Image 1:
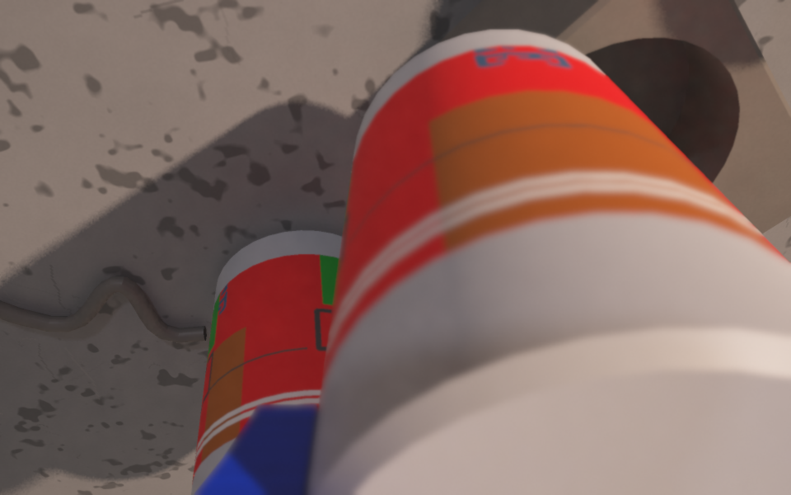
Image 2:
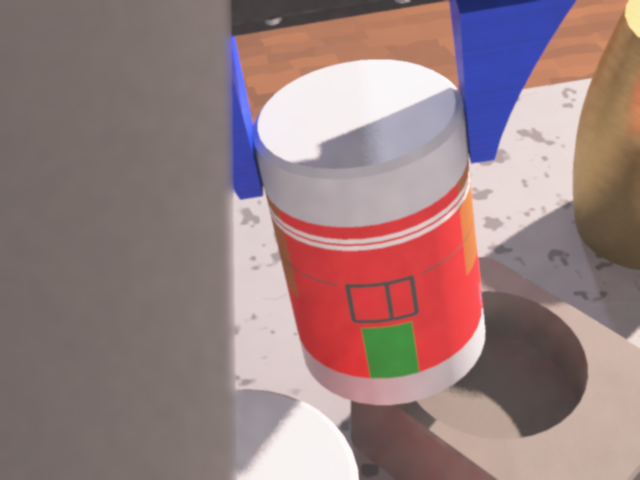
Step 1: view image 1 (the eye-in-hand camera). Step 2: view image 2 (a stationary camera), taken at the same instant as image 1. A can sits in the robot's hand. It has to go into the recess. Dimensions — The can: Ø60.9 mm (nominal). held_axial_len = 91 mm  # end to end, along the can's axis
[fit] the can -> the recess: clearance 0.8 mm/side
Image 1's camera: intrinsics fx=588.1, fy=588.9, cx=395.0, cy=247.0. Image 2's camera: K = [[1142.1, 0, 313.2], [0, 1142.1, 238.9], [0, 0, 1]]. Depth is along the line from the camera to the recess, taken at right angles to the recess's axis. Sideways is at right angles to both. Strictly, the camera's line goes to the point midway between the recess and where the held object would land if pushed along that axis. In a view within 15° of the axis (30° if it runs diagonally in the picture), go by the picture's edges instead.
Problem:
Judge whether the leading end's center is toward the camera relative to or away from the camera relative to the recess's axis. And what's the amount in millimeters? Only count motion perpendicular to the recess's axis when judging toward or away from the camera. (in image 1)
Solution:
Toward, 24 mm
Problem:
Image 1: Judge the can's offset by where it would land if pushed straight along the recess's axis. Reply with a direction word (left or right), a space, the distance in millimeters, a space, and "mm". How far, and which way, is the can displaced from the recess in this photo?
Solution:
left 24 mm
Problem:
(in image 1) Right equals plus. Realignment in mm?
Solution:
24 mm
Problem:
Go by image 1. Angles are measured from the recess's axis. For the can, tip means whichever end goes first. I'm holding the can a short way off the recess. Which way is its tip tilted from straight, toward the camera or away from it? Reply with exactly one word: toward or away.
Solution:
away
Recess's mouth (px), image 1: [611, 163]
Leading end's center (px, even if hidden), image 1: [488, 167]
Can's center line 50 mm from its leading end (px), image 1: [531, 308]
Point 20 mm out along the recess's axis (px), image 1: [649, 213]
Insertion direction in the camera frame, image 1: [-0.14, -0.66, 0.74]
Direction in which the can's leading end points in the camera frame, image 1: [0.00, -0.55, 0.83]
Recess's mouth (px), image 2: [493, 361]
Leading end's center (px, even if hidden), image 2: [393, 341]
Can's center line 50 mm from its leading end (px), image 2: [374, 224]
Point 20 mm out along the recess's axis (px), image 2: [499, 322]
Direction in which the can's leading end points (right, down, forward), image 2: [0.16, 0.78, 0.61]
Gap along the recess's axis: 6 mm
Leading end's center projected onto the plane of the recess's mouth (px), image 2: [392, 352]
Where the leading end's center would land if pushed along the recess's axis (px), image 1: [482, 153]
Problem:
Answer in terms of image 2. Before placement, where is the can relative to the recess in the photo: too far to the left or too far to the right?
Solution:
It's too far to the left.
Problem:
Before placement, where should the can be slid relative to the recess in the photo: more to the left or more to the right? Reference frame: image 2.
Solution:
It should be slid more to the right.
